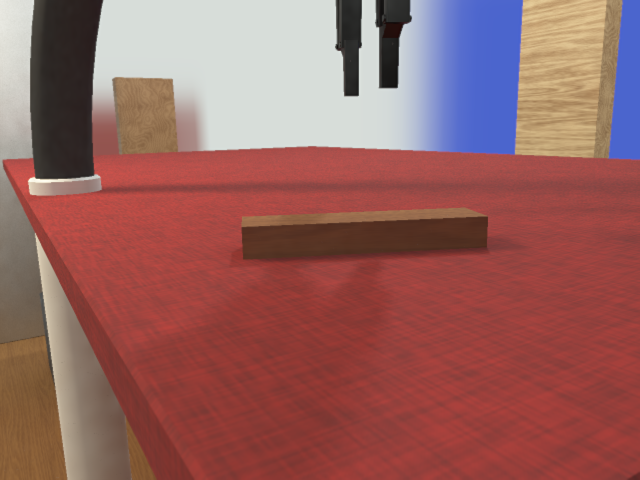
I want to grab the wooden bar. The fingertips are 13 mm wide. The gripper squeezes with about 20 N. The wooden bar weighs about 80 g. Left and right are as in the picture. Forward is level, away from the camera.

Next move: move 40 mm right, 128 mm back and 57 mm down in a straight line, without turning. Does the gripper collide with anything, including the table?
No
